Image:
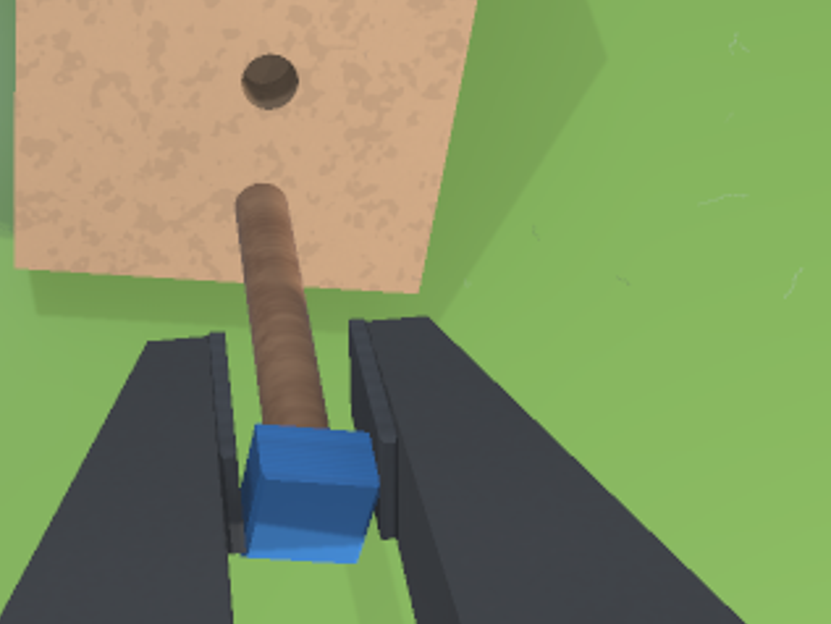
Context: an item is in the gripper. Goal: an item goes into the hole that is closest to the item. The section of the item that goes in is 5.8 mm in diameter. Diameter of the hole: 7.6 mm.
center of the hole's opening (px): (270, 82)
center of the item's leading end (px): (261, 206)
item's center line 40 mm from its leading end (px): (300, 456)
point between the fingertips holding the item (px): (289, 372)
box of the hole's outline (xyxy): [241, 54, 298, 109]
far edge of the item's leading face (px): (265, 228)
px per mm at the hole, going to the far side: 7.3
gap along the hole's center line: 39.0 mm
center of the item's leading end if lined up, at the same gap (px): (298, 204)
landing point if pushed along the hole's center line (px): (239, 83)
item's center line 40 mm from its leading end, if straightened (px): (295, 407)

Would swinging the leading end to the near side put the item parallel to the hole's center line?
no

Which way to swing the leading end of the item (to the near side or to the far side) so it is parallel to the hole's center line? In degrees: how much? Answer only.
far side, 8 deg
